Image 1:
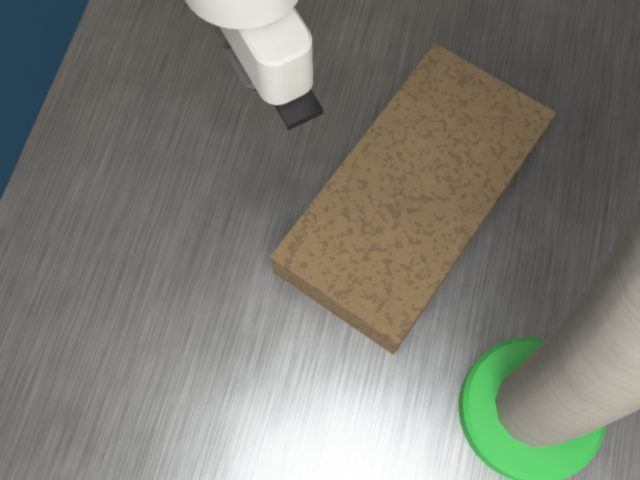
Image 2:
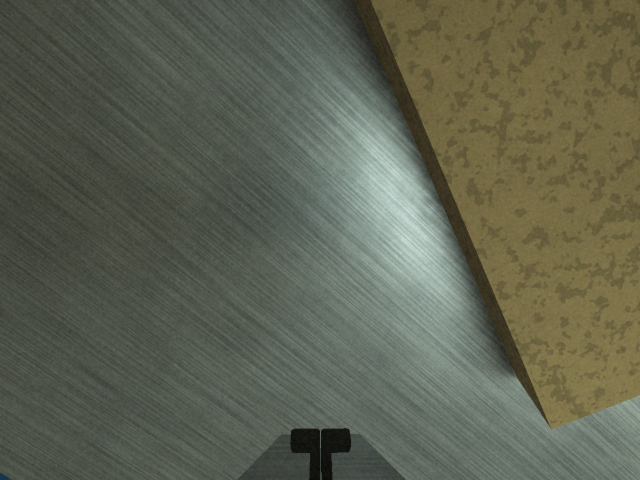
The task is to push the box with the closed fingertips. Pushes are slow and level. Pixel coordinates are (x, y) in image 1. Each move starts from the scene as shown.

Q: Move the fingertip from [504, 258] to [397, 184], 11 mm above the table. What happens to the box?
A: It slides along with almost no turn.

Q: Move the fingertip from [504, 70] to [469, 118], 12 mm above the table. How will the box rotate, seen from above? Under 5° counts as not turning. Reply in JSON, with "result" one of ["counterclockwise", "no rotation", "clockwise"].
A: {"result": "no rotation"}

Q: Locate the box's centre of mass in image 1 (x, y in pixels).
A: [415, 192]
